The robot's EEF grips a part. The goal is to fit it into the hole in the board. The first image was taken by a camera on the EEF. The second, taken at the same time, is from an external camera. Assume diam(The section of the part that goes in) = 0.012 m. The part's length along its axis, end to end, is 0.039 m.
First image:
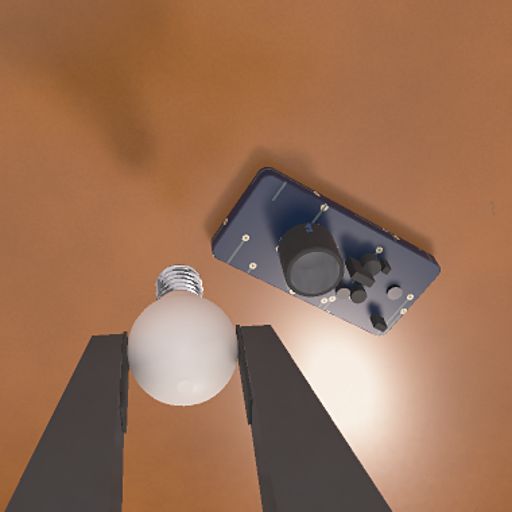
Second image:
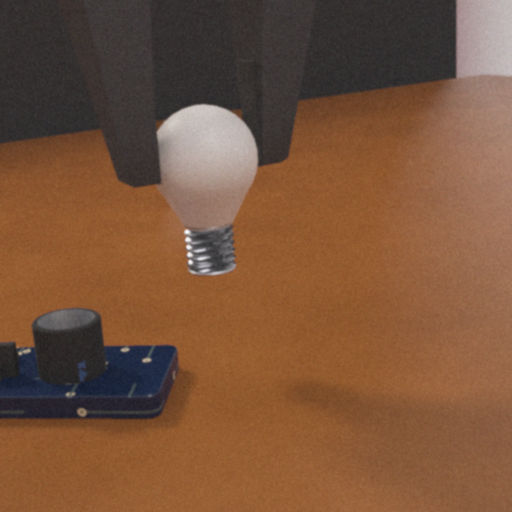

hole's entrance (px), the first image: (314, 273)
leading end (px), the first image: (179, 282)
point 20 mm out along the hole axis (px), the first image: (330, 318)
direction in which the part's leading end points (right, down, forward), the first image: [-0.08, -0.52, 0.85]
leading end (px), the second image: (212, 269)
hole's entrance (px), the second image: (66, 319)
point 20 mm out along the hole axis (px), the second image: (55, 236)
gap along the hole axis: 5.5 mm
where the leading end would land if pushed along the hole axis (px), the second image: (213, 291)
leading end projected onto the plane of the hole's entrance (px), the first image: (178, 270)
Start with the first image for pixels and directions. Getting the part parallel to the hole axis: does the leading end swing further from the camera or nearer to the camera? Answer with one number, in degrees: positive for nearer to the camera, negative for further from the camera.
0
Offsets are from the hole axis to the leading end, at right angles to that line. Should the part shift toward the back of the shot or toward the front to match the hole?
Toward the back
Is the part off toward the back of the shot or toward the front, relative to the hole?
Toward the front
